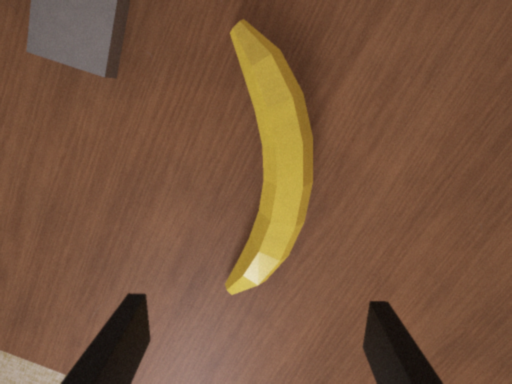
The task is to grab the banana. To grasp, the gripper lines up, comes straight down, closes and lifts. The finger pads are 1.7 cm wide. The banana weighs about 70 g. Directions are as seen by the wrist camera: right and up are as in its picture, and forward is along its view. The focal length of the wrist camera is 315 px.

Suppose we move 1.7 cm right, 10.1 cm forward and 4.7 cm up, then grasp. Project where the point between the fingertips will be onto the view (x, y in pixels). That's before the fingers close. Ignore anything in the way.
[284, 176]

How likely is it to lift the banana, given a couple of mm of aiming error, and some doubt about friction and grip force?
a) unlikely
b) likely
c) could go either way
b

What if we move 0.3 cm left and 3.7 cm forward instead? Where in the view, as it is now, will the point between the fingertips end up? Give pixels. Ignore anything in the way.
[250, 284]

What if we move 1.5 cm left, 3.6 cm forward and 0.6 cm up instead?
[220, 270]
